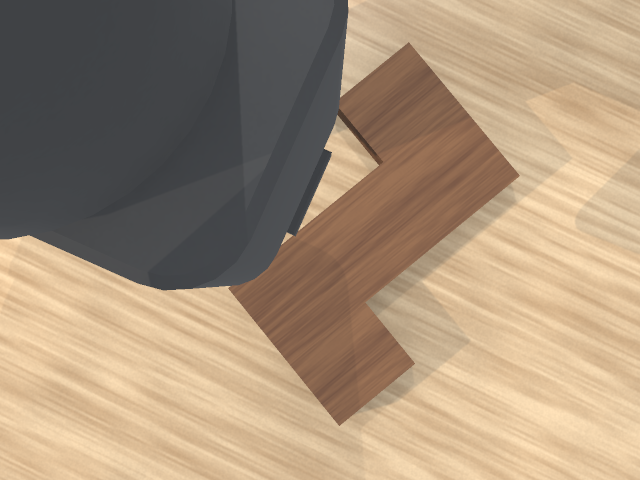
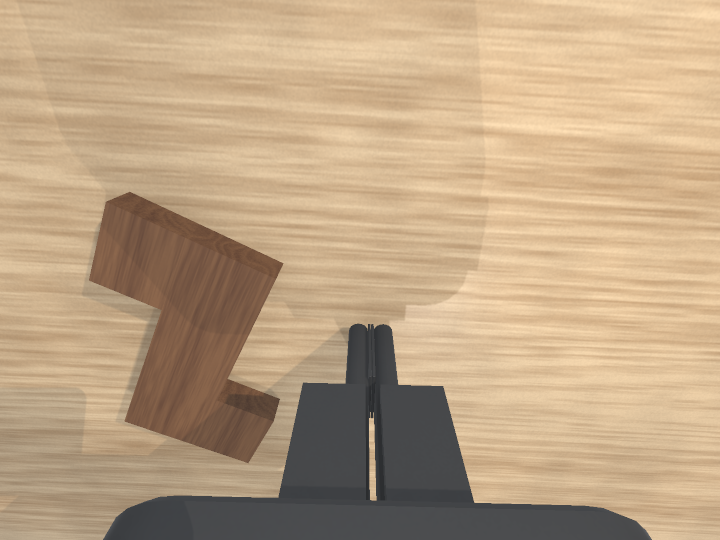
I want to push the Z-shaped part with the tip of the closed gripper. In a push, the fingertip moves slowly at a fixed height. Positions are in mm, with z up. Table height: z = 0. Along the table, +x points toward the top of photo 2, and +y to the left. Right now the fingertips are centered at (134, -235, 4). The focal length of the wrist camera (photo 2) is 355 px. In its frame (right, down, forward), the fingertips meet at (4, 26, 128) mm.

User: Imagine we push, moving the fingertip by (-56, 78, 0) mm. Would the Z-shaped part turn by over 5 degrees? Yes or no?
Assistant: Yes
